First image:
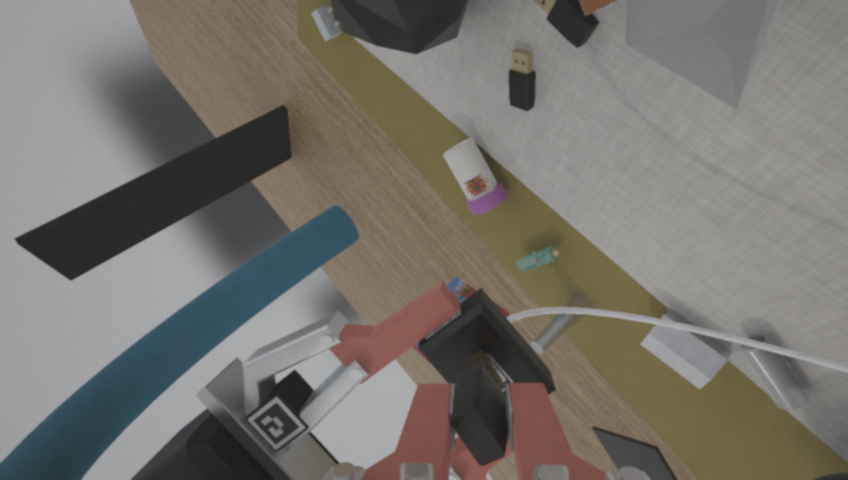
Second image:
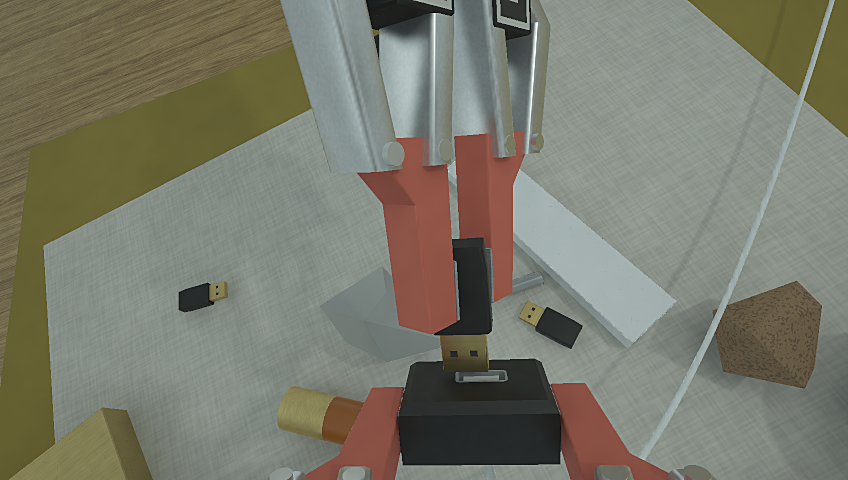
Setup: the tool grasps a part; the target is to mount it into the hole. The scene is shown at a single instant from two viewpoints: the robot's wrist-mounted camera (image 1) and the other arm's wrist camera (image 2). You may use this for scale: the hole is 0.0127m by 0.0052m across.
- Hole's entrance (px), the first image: (493, 373)
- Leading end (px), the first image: (486, 367)
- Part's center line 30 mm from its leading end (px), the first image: (479, 425)
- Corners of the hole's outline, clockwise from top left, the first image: (474, 363), (487, 354), (512, 383), (499, 391)
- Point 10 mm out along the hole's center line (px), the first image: (494, 389)
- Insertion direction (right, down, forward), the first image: [0.10, -0.21, 0.97]
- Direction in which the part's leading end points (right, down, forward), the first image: [0.19, -0.24, 0.95]
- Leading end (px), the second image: (466, 368)
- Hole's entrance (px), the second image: (481, 376)
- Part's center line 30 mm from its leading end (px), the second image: (456, 264)
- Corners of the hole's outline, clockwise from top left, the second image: (457, 372), (504, 371), (505, 380), (457, 381)
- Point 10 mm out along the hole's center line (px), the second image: (479, 341)
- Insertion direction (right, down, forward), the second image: [0.07, 0.98, 0.19]
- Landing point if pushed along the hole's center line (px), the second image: (467, 376)
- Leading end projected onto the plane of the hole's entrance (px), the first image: (486, 364)

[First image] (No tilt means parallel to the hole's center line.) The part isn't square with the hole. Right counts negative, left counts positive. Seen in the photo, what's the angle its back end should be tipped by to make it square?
-6°

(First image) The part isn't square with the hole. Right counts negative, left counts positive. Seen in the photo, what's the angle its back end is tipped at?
6°

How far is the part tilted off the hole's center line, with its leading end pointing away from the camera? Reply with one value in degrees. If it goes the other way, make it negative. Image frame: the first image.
-1

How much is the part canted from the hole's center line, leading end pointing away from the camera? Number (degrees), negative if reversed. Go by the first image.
-1

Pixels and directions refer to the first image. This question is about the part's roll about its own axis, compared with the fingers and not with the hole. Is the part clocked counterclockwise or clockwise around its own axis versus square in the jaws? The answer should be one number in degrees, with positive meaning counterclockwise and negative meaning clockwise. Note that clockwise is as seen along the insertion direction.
31

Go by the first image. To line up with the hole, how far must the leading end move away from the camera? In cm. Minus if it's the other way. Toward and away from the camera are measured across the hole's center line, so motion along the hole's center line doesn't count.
0.33

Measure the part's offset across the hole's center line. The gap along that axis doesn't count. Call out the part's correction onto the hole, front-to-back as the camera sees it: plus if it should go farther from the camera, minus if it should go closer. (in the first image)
+3.3 mm

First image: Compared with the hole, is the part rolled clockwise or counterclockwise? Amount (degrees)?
Clockwise, 6 degrees

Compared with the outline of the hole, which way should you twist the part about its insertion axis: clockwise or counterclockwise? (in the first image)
Twist it counterclockwise.

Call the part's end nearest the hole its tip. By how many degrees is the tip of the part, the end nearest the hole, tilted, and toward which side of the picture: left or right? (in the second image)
2° to the right
